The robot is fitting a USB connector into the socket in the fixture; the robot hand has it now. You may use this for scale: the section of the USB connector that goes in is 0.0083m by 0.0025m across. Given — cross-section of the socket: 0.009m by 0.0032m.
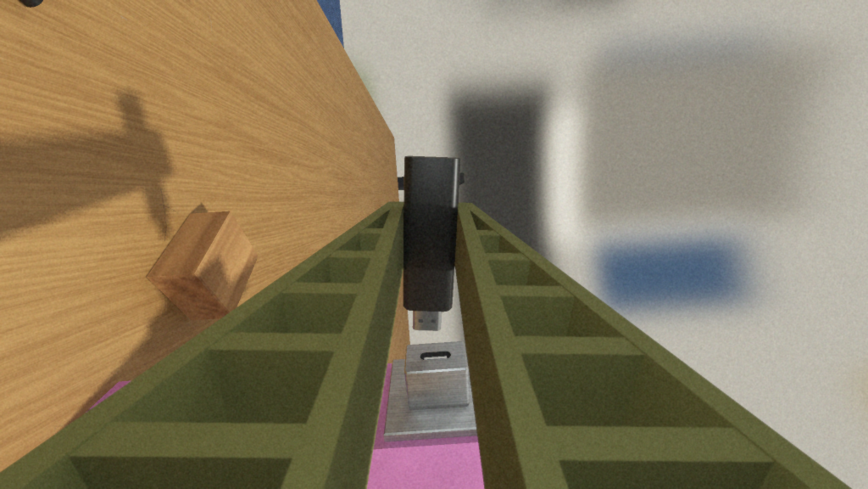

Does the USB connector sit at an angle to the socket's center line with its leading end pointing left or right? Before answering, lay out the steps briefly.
Leading end at [426, 328]
30 mm back along its center line: [430, 229]
If it were straight, that would be at [418, 232]
The difference has a component of 11.6 px right
At about 3.85 px/mm, that's 11.6 / 3.85 = 3.0 mm
Its back end leans asin(3.0 / 30) = 6° that way, so its leading end points left
=> left

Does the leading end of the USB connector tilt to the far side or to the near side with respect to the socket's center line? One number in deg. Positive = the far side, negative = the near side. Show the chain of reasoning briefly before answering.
Leading end at [426, 328]
30 mm back along its center line: [430, 229]
If it were straight, that would be at [418, 232]
The difference has a component of 3.6 px to the far side
At about 1.38 px/mm, that's 3.6 / 1.38 = 2.6 mm
Its back end leans asin(2.6 / 30) = 5° that way, so its leading end points to the near side
=> -5

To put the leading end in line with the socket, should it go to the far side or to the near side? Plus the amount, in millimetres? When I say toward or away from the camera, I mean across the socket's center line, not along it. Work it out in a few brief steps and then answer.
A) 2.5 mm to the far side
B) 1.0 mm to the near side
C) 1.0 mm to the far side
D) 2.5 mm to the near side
Leading end at [426, 328], socket at [435, 355]
Gap along the axis ≈ 7.9 mm
Pushed straight in, it lands at [428, 350]
Its miss has a component of 5.9 px to the far side
Scale that way ≈ 2.32 px/mm
Offset = 5.9 / 2.32 = 2.5 mm
=> D

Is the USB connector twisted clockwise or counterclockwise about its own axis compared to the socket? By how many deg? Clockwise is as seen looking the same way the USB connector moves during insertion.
1° clockwise
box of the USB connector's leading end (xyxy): [412, 326, 440, 331]
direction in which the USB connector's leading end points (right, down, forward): [-0.04, 0.95, 0.31]
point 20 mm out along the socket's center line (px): [431, 297]
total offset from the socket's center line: 3.2 mm
